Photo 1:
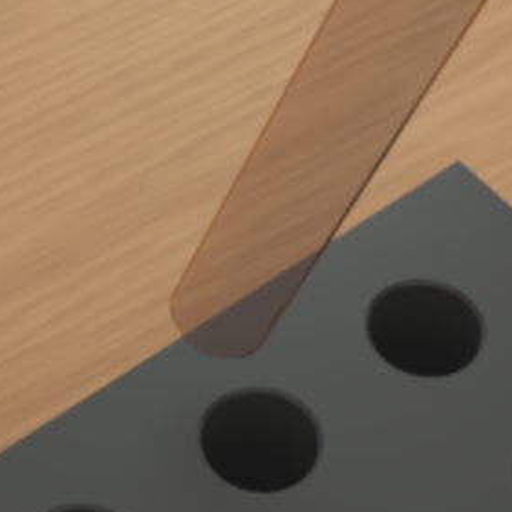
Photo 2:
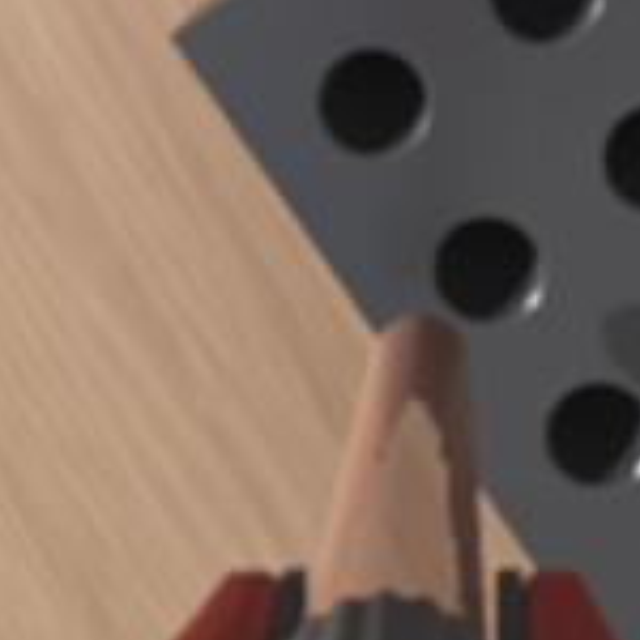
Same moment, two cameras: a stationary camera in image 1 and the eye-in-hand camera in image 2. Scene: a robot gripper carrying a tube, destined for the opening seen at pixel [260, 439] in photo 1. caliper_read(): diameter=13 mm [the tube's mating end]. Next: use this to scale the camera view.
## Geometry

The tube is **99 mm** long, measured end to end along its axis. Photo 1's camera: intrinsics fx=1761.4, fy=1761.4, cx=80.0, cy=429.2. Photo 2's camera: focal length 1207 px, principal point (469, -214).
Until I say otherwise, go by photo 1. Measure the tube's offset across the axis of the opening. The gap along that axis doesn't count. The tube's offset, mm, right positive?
-7.7 mm
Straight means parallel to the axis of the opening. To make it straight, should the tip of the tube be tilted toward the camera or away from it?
The tip should be tilted 3° away from the camera.
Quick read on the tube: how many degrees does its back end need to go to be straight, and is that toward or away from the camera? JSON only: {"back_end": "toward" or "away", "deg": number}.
{"back_end": "toward", "deg": 3}
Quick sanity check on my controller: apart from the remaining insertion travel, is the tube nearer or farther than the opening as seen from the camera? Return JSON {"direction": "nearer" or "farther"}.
{"direction": "farther"}
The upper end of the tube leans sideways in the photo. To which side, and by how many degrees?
Right, 15°
